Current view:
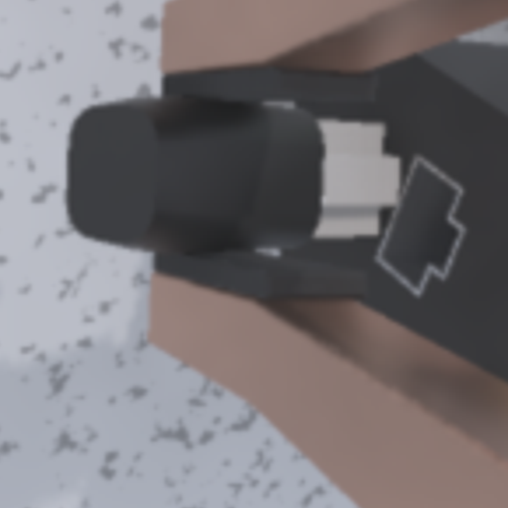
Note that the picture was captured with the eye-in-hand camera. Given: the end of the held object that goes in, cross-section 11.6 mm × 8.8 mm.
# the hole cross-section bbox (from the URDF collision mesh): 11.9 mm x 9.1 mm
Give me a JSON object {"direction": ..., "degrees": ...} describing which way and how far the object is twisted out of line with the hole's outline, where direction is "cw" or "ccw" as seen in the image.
{"direction": "ccw", "degrees": 26}

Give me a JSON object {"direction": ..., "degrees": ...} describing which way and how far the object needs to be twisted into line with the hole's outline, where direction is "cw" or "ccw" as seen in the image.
{"direction": "cw", "degrees": 26}

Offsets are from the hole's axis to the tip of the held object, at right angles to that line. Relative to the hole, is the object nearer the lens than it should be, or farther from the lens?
Farther

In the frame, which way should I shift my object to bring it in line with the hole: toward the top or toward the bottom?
bottom

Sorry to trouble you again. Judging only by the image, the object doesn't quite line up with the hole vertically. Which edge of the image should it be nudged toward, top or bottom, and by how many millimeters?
Bottom, 5 mm

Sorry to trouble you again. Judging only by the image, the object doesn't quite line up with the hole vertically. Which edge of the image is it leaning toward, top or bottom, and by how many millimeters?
Top, 5 mm

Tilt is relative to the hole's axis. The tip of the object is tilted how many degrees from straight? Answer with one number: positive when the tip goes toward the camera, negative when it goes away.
-17°

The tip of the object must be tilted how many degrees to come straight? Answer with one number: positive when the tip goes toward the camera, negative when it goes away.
+17°
